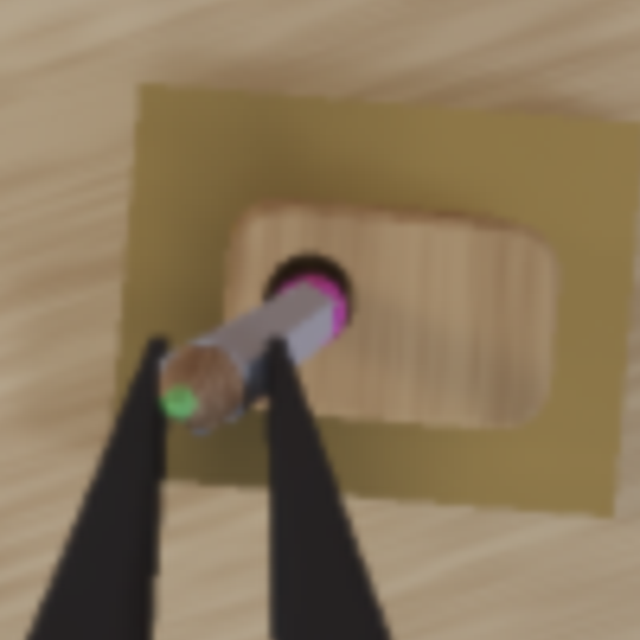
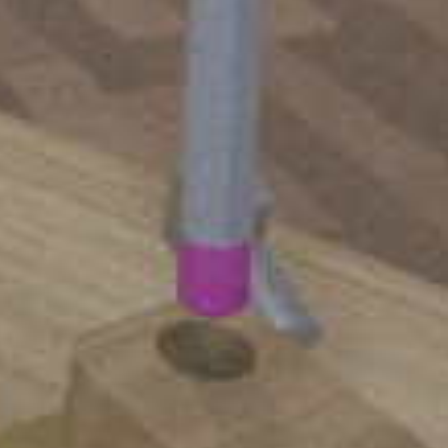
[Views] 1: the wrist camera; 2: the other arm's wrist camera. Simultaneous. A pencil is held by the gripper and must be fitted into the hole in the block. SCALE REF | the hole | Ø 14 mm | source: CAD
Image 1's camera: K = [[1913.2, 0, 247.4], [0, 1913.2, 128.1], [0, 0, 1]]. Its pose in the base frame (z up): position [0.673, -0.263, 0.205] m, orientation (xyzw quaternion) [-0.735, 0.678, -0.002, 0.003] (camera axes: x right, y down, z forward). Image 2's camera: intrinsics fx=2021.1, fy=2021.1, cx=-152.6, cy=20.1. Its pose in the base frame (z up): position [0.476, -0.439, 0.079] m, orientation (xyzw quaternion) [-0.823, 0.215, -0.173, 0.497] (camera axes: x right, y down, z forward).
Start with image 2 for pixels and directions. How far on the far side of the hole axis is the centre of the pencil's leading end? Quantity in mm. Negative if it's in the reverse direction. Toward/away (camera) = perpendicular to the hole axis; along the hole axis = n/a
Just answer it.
-0.8
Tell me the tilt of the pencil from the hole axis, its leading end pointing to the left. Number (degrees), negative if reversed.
-6.8
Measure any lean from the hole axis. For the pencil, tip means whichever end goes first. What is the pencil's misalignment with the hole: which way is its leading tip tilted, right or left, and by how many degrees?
Right, 6.8 degrees
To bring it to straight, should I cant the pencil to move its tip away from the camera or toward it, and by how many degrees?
Tip away from the camera, 5.7°
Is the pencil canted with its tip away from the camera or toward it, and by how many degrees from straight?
Tip toward the camera, 5.7°
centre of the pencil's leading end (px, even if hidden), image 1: (312, 309)
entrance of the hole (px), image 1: (309, 299)
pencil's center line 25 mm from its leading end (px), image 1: (290, 325)
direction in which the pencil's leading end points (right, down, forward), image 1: [0.15, 0.01, 0.99]
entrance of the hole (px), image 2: (206, 350)
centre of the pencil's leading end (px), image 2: (212, 304)
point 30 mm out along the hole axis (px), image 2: (240, 165)
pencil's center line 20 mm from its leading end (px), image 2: (218, 170)
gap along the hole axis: 8.1 mm
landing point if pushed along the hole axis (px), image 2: (203, 353)
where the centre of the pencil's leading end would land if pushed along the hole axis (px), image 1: (311, 304)
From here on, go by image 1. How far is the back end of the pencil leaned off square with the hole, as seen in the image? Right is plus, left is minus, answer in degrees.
-8.9°
